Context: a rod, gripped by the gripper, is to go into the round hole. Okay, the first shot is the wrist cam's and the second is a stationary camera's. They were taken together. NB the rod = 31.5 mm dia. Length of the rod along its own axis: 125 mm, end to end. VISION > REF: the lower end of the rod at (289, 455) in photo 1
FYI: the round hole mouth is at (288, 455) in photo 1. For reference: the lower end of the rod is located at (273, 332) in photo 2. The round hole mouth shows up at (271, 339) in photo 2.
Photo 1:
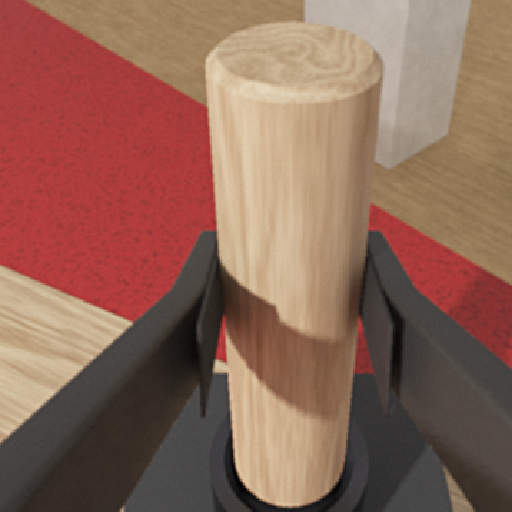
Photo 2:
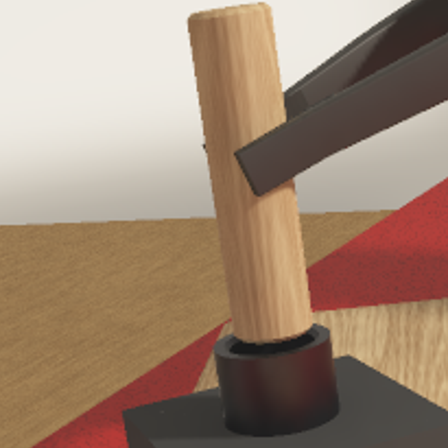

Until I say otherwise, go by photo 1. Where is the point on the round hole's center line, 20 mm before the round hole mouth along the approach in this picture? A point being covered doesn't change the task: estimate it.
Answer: (289, 414)
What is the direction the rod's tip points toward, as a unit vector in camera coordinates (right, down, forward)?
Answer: [0.00, 0.83, 0.56]
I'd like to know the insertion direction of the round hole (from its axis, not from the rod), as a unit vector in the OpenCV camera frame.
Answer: [0.00, 0.83, 0.56]
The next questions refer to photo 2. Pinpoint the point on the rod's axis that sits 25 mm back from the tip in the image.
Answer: (265, 271)
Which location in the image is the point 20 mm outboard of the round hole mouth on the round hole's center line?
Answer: (264, 291)
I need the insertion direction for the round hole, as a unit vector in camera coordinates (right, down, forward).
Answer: [0.14, 0.95, 0.28]
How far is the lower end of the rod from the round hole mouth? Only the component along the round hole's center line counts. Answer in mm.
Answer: 2.6 mm
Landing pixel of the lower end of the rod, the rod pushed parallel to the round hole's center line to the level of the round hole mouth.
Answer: (274, 338)
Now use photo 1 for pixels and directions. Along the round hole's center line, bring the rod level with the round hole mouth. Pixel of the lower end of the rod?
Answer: (289, 460)
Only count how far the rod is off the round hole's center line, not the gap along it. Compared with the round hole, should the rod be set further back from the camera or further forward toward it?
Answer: Further back
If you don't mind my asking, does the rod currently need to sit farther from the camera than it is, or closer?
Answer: farther
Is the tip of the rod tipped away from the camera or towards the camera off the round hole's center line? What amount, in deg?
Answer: 0°
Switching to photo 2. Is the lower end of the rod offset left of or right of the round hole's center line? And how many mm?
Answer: 1.3 mm right
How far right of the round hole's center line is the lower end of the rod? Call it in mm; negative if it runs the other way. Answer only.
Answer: 1.3
